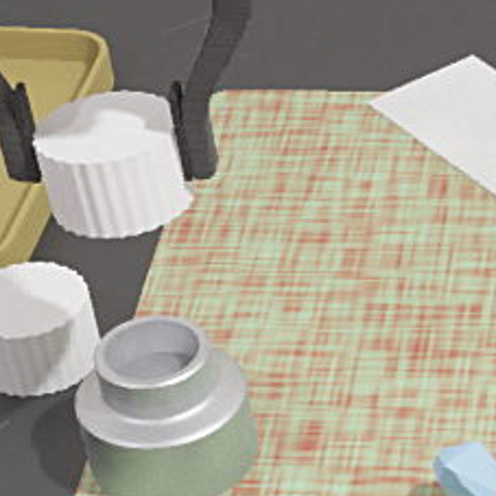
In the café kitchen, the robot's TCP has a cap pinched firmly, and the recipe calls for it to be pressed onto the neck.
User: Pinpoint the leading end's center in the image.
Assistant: [124, 199]

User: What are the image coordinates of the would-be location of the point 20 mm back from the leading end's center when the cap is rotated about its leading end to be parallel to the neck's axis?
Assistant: [111, 139]

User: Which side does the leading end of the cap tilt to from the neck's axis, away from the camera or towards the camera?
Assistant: Towards

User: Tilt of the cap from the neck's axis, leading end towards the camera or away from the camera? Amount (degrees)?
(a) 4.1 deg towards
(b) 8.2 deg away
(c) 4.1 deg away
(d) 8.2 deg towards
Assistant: a

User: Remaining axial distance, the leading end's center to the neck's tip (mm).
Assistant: 51.9 mm

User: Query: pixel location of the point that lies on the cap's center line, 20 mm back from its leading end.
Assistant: [108, 137]

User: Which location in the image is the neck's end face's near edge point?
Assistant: [159, 383]

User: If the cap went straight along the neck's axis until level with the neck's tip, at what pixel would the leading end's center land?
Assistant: [156, 345]

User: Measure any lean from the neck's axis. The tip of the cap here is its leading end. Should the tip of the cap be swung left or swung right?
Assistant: It should be swung left.

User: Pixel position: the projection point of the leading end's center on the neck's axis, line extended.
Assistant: [119, 204]

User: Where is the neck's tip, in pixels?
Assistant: [151, 349]

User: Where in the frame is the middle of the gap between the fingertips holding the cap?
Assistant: [115, 174]

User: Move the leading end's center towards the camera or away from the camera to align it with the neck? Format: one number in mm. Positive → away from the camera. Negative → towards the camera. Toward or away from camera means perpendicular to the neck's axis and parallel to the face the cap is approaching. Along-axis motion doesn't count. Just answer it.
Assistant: -1.7

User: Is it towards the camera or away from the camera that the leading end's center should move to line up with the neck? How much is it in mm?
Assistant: Towards, 1.7 mm

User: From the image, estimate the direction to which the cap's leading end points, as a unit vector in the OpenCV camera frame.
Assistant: [0.05, 0.75, 0.66]
